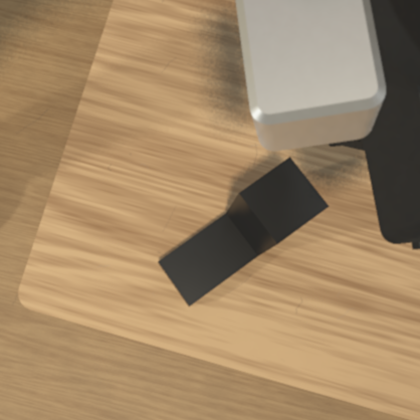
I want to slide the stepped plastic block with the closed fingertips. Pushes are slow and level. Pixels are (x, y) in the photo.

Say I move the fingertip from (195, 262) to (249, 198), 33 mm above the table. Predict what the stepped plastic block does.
It slides, and turns clockwise by about 30° (seen from above).
